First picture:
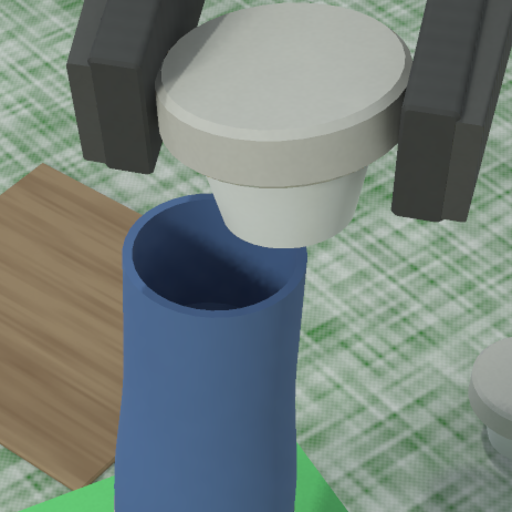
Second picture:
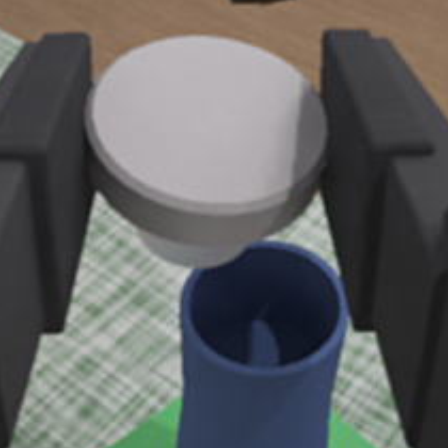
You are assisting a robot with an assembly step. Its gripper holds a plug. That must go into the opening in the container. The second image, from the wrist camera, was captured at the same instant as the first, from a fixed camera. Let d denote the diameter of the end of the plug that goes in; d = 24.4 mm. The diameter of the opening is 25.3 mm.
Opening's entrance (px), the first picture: x=214, y=253
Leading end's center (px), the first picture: x=288, y=208
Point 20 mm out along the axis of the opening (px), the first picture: x=218, y=149
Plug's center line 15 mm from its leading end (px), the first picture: x=284, y=118
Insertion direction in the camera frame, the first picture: [0.04, 0.68, 0.73]
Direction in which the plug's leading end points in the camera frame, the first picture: [0.13, 0.74, 0.66]
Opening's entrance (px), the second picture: x=264, y=304
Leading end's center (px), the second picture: x=193, y=219
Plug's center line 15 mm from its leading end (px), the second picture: x=204, y=154
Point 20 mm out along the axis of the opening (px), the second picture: x=270, y=224
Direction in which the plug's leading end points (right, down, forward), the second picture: [-0.07, 0.78, 0.63]
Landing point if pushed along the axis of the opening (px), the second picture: x=195, y=280
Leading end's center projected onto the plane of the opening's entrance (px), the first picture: x=281, y=288
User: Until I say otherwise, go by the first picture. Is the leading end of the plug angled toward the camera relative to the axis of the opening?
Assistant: Yes
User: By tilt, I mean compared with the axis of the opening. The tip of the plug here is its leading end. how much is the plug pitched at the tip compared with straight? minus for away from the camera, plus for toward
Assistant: +5°
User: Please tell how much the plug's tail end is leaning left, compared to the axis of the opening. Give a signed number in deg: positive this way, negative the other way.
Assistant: +6
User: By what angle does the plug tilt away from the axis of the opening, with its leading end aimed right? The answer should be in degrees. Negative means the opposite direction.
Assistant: +6
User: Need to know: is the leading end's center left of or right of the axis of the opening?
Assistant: Right
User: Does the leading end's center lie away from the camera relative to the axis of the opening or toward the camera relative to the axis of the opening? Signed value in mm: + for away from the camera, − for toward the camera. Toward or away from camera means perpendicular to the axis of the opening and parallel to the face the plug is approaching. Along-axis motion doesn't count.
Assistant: -7.1
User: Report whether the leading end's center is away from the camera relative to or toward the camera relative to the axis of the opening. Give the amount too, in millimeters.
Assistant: 7.1 mm toward
